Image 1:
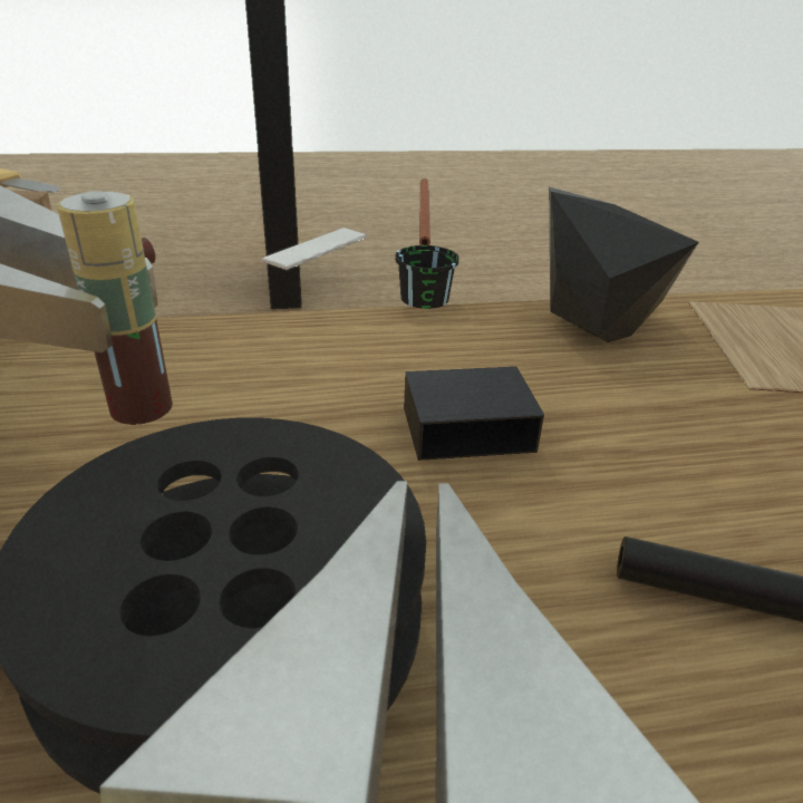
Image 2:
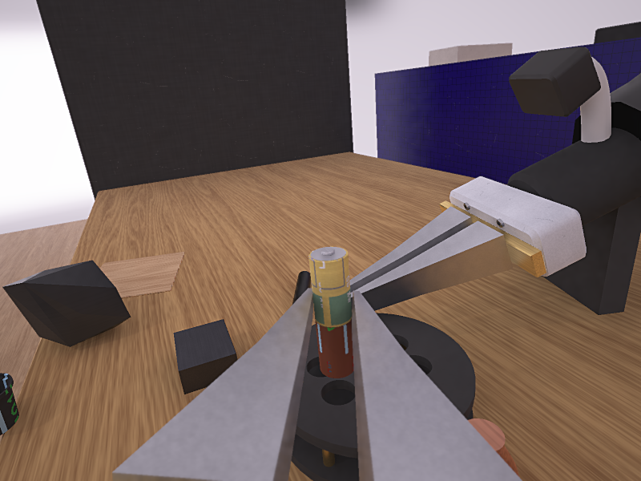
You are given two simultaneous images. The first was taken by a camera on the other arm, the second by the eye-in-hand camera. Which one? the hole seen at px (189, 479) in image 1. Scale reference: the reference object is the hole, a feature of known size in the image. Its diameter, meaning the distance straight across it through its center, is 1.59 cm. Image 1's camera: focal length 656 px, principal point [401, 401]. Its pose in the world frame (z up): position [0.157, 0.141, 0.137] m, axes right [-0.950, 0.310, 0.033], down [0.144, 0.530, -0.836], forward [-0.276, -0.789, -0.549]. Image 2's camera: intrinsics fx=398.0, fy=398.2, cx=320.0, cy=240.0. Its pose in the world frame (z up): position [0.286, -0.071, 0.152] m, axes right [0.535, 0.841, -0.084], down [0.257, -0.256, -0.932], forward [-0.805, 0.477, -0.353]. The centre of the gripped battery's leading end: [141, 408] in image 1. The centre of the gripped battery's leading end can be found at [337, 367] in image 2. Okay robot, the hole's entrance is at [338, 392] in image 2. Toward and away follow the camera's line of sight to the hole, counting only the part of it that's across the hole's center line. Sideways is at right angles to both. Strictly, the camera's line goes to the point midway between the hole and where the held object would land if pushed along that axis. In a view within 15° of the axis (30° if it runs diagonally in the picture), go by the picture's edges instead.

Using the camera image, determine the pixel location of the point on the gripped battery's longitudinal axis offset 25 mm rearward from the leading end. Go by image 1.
[120, 314]
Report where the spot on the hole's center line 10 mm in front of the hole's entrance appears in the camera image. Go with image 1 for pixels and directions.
[183, 448]
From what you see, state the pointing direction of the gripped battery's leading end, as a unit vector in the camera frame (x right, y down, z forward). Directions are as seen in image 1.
[-0.03, 0.84, 0.55]
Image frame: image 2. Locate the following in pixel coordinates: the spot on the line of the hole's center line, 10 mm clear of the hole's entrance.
[337, 373]
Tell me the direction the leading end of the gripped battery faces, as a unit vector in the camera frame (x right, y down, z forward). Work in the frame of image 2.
[0.08, 0.93, 0.35]
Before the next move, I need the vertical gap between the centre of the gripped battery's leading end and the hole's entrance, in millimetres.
20.6 mm
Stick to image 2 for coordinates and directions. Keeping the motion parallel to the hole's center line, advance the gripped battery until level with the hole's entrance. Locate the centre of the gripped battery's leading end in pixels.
[341, 407]
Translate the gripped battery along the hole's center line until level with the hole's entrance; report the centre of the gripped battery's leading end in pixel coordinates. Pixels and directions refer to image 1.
[156, 474]
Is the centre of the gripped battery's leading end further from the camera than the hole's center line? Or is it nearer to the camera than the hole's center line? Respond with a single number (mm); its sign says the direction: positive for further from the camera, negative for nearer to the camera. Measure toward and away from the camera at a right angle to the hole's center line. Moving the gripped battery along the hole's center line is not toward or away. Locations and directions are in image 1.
5.0
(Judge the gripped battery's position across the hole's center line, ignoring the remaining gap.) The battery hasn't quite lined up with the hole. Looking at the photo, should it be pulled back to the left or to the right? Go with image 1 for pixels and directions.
It should be pulled back to the right.
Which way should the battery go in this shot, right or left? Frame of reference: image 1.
It should go right.
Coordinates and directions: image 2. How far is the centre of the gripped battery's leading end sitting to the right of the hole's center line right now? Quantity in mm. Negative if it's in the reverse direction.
0.5
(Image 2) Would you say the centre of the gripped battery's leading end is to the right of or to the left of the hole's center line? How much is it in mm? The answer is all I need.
right, 0.5 mm
